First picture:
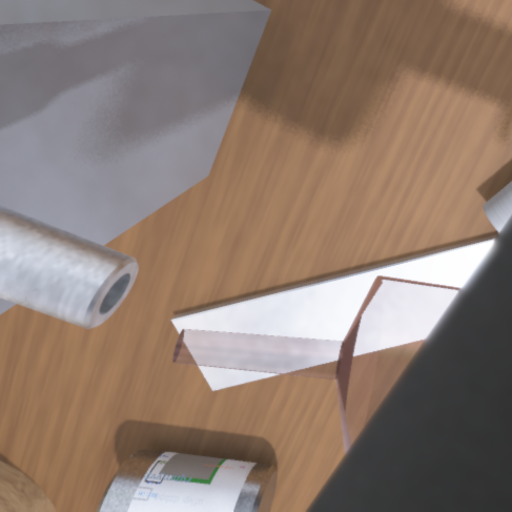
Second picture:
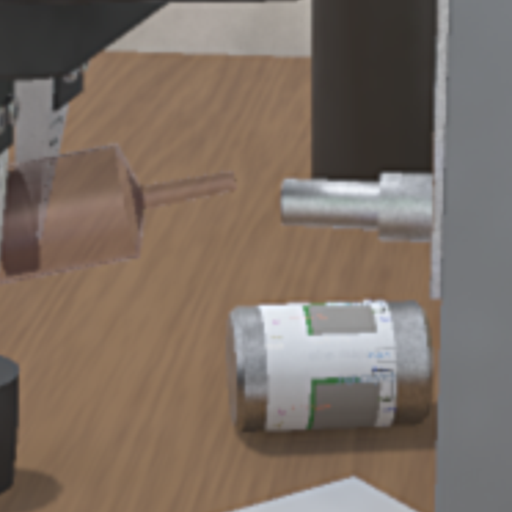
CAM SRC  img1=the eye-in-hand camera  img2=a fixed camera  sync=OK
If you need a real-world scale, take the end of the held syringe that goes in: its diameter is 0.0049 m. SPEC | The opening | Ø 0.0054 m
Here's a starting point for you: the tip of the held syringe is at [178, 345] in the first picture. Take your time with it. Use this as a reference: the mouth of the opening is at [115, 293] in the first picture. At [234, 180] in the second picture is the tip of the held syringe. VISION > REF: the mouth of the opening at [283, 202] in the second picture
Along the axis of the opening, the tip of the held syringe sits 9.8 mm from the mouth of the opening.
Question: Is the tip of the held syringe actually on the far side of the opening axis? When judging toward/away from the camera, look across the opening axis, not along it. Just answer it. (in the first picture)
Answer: No
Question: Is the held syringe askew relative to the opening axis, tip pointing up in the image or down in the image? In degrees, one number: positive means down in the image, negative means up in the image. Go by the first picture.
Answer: +15
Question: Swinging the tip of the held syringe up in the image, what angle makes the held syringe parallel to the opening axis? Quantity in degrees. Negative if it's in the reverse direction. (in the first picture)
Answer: +15
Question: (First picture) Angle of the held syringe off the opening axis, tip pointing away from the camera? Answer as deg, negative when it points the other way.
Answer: -1
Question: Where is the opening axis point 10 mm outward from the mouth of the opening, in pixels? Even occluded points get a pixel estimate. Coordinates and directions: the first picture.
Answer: [197, 325]
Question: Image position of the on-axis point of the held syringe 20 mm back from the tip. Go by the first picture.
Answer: [350, 361]
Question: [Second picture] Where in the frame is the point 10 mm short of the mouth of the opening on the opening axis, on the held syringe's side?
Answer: [233, 199]
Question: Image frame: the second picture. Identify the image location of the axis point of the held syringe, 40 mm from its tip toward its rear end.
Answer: [38, 218]
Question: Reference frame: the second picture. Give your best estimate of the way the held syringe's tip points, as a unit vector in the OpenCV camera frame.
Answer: [0.98, -0.19, -0.02]
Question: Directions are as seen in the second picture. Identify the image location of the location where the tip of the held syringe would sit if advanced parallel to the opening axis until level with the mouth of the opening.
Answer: [283, 182]
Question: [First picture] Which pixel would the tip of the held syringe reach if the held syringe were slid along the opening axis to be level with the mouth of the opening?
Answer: [91, 313]
